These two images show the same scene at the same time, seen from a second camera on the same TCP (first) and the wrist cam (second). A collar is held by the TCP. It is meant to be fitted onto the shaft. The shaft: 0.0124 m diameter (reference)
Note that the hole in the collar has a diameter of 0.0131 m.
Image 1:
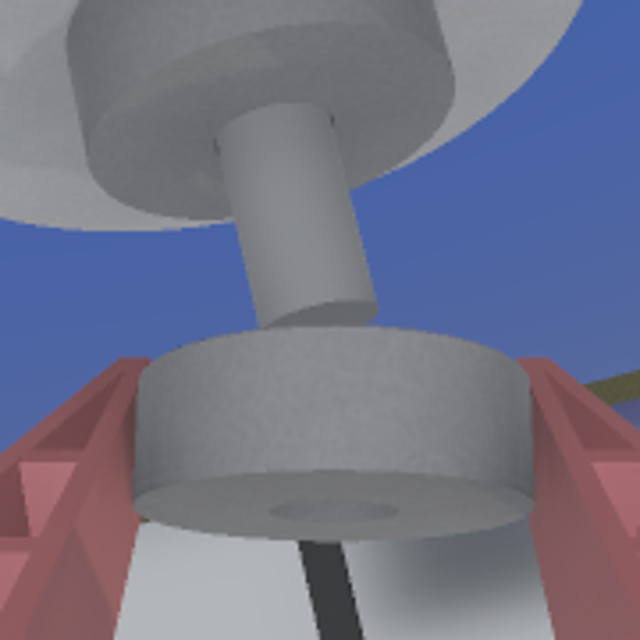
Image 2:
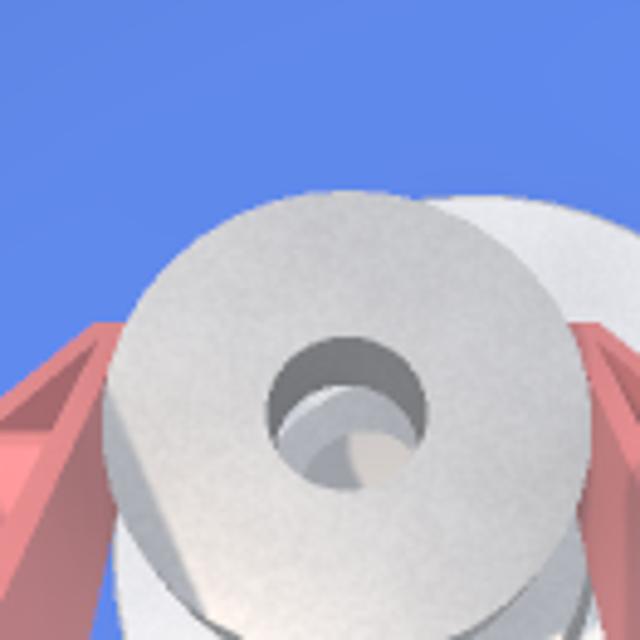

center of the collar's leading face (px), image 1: (334, 389)
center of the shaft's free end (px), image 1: (320, 323)
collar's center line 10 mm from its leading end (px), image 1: (334, 484)
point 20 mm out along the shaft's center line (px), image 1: (365, 512)
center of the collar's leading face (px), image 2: (346, 454)
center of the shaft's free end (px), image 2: (362, 493)
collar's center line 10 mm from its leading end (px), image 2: (346, 422)
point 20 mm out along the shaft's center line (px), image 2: (308, 428)
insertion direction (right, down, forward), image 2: [0.23, 0.32, 0.92]
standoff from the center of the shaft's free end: 6.6 mm
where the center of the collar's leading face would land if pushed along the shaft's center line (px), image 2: (362, 474)
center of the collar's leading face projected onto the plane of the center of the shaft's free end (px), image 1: (319, 329)

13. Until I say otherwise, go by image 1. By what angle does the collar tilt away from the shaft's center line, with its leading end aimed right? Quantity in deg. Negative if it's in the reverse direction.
13

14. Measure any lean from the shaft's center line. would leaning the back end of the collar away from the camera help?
yes

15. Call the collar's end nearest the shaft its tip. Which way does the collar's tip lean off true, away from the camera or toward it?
Away

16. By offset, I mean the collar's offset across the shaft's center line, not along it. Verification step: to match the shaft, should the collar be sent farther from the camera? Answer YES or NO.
NO

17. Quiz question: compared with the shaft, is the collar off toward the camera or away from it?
Away from it

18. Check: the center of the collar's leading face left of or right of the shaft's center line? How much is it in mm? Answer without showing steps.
0.2 mm left
